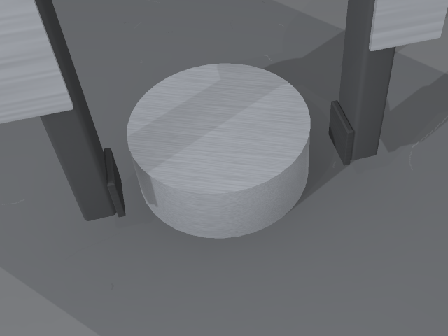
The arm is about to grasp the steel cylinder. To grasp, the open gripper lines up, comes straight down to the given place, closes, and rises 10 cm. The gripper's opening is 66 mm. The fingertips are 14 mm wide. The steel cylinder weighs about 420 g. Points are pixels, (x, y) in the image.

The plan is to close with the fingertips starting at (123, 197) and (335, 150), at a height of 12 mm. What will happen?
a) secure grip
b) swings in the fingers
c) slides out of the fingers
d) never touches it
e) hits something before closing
a
